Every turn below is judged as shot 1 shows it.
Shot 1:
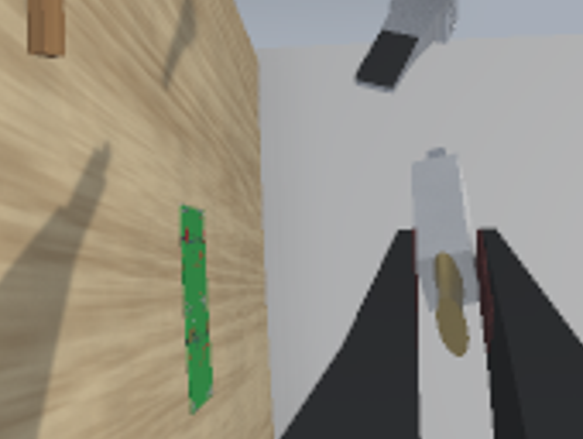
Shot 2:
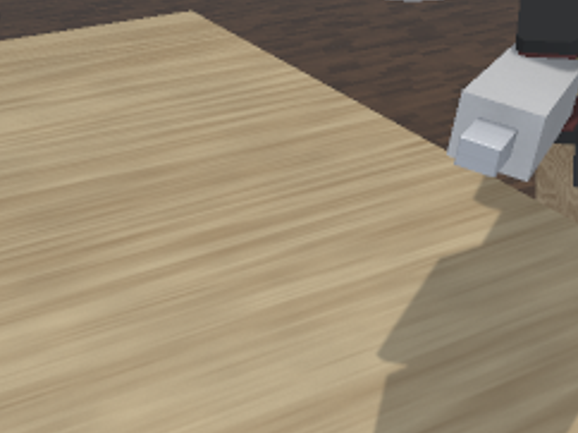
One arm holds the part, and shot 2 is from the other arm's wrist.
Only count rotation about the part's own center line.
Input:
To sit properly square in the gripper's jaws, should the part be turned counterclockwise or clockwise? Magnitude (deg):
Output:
Clockwise, 14°

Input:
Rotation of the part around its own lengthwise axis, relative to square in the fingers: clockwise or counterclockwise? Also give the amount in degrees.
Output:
Counterclockwise, 14°
